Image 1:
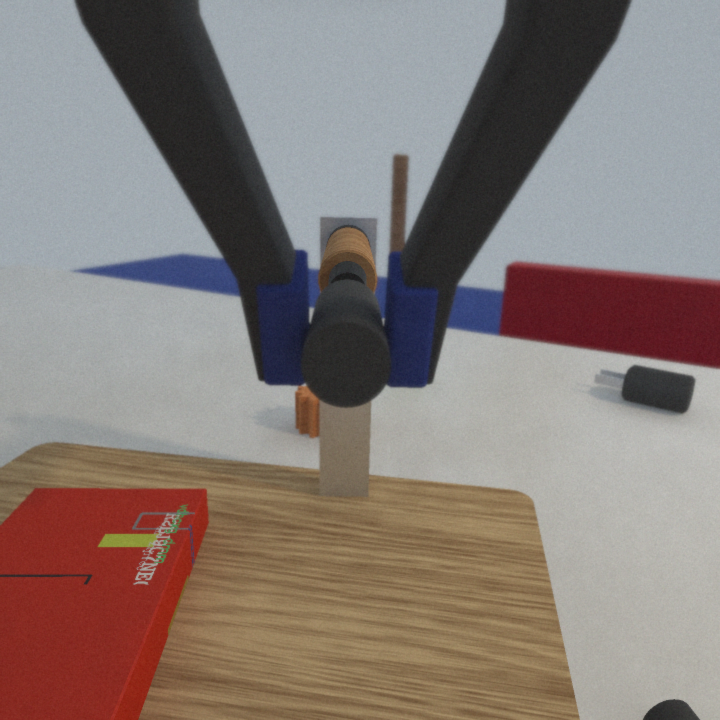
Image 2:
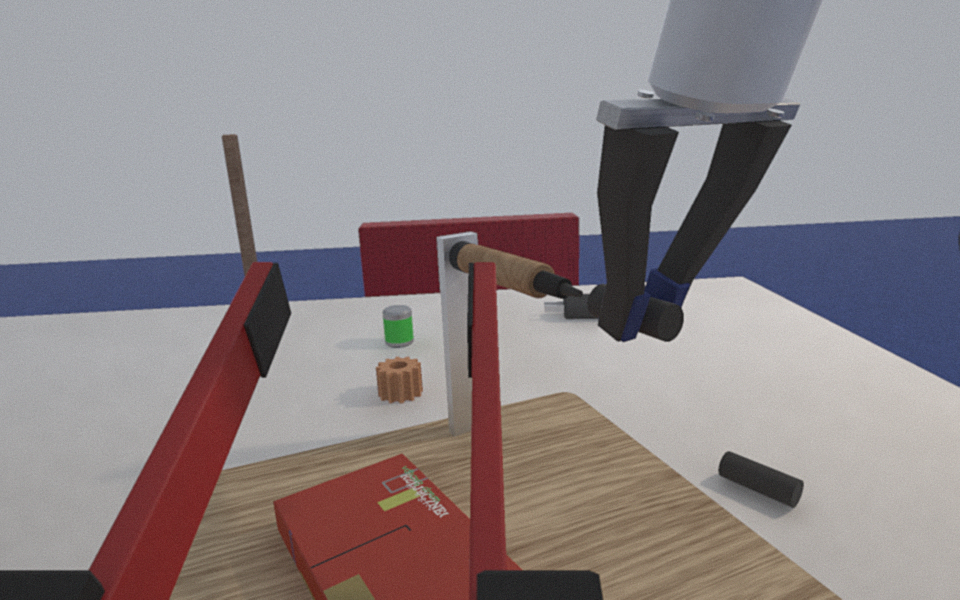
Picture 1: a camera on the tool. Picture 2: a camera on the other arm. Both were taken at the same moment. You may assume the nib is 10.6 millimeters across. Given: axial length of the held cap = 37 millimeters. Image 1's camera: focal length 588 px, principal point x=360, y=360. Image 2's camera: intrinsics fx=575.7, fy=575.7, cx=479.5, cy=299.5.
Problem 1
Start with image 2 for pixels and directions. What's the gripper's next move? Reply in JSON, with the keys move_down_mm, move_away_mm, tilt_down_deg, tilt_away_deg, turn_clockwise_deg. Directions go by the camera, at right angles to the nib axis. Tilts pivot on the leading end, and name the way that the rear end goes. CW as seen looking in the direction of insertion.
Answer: {"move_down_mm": 0.0, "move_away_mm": 0.0, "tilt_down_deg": 0, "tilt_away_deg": 0, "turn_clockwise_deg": 0}
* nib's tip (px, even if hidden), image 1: x=347, y=300
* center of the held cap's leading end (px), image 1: x=347, y=311
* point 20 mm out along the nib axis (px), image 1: x=346, y=321
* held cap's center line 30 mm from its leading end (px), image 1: x=346, y=353
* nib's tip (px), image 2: x=580, y=294
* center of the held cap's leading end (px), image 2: x=599, y=300
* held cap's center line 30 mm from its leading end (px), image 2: x=656, y=318
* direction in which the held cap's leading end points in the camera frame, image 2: [-0.54, -0.23, 0.81]
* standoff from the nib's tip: 12 mm
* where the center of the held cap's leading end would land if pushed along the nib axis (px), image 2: x=580, y=294
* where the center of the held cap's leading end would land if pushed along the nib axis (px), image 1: x=347, y=300
